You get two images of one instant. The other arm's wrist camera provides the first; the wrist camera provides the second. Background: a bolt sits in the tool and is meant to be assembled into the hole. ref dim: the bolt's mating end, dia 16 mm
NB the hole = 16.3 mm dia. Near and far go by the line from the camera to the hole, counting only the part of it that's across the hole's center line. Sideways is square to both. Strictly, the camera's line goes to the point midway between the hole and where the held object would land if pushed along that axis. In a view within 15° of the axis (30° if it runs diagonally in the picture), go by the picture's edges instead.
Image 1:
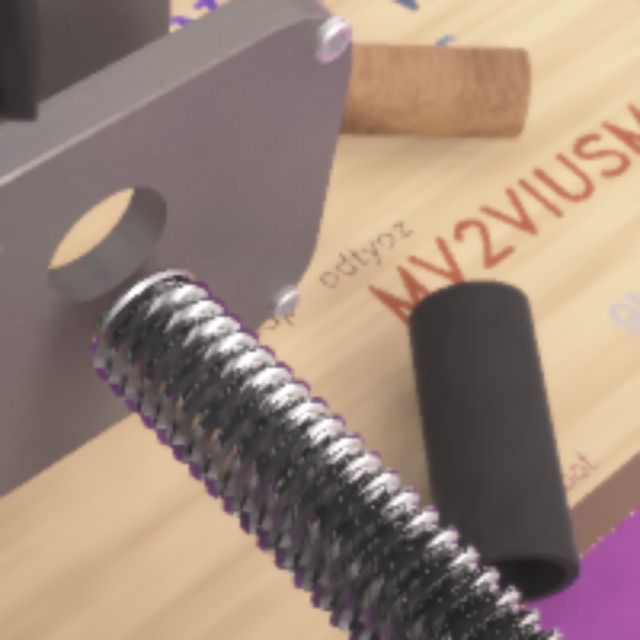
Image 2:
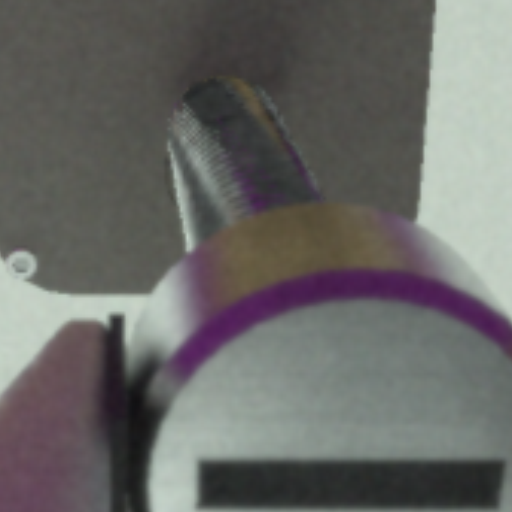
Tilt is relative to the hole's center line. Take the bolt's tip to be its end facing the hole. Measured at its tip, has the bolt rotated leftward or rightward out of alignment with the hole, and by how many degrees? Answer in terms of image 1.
Leftward, 2°
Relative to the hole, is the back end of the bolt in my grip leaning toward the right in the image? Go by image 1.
Yes
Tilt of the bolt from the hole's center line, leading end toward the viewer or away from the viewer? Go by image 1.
Away
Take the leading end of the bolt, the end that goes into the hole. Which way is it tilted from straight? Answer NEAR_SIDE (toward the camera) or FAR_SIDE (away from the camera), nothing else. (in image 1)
FAR_SIDE
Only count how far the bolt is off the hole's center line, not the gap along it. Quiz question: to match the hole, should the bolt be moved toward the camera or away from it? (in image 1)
Toward it
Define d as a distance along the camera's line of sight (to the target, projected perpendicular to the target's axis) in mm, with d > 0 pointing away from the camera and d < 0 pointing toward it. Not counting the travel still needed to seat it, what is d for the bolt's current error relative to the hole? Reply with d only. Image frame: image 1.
7.0
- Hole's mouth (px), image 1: (108, 246)
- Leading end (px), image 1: (141, 319)
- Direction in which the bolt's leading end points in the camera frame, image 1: [-0.62, -0.67, 0.42]
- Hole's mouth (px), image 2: (219, 172)
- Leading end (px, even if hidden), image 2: (222, 128)
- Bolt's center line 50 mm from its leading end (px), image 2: (263, 242)
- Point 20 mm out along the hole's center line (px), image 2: (232, 203)
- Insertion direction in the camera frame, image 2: [0.00, -0.32, 0.95]
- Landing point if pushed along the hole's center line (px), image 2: (218, 121)
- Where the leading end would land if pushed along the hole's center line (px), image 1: (111, 286)
